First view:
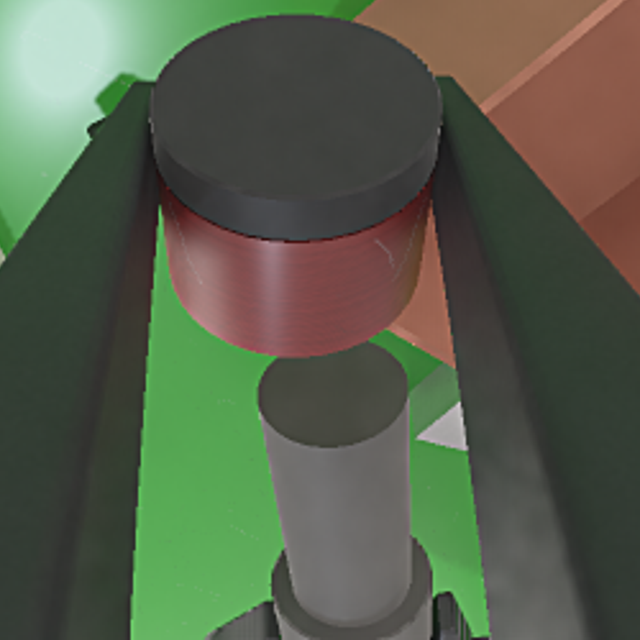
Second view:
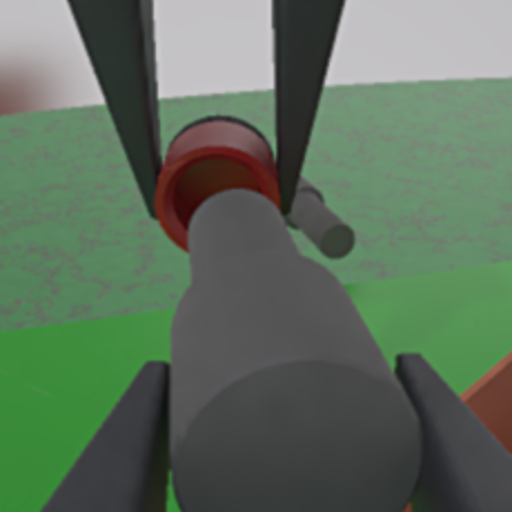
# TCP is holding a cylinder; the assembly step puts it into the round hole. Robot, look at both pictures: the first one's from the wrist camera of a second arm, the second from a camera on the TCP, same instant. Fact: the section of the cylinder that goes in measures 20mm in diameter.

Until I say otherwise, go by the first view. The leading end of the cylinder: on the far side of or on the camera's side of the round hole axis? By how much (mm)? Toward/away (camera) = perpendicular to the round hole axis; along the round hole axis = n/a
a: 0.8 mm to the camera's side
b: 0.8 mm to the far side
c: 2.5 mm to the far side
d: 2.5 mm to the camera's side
d

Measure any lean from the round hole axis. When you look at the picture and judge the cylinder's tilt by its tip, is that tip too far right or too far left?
The tip is too far left.

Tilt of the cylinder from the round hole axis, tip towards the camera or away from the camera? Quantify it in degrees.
Away, 8°

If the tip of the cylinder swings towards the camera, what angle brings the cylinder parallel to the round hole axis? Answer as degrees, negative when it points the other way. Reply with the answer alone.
8
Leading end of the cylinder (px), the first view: x=332, y=389
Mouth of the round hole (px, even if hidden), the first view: x=294, y=255
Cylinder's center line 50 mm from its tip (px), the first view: x=351, y=575
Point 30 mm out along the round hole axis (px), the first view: x=293, y=395
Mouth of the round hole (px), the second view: x=217, y=204
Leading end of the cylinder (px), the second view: x=237, y=237
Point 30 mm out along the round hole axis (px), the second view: x=212, y=263
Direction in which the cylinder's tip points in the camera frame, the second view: [-0.08, -0.33, 0.94]
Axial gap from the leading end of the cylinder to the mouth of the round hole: 24.2 mm
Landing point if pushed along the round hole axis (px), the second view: x=238, y=192
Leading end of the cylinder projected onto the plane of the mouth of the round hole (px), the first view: x=340, y=273
